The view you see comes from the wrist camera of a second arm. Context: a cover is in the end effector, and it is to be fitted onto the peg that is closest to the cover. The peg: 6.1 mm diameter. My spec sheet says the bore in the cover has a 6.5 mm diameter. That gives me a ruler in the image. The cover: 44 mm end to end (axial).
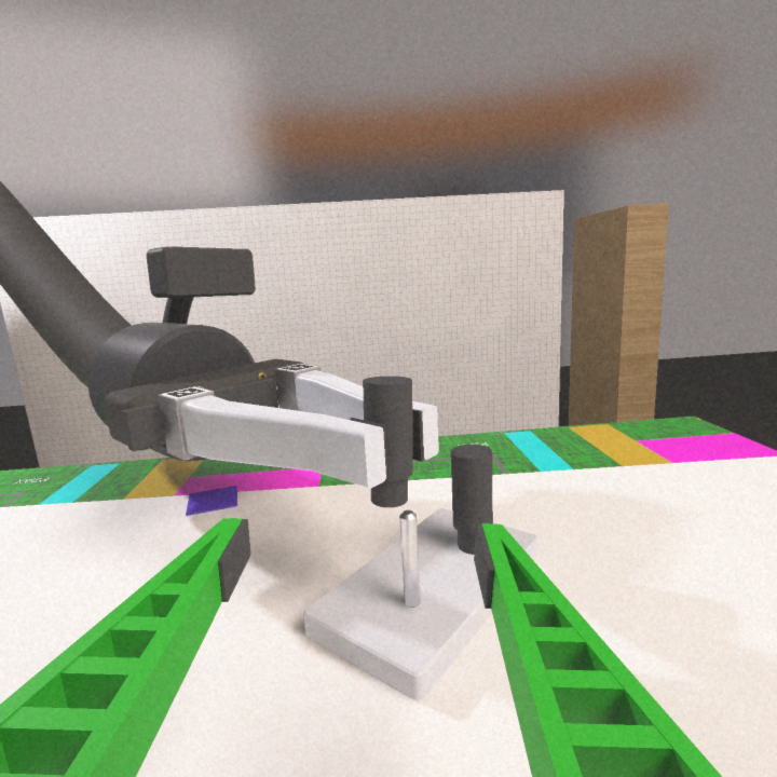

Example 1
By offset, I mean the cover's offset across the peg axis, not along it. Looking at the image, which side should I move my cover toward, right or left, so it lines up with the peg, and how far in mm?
Right, 6.3 mm
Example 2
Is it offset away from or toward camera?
Away
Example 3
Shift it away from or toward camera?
Toward
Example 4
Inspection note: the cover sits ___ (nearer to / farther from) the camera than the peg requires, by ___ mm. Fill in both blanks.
Farther from, 6.8 mm
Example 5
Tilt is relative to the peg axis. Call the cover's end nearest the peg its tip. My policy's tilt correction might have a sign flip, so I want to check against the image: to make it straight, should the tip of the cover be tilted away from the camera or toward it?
The tip should be tilted away from the camera.
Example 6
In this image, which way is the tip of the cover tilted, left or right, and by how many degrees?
Left, 2 degrees
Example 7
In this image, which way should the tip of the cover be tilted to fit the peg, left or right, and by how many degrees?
Right, 2 degrees
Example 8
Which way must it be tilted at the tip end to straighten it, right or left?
right
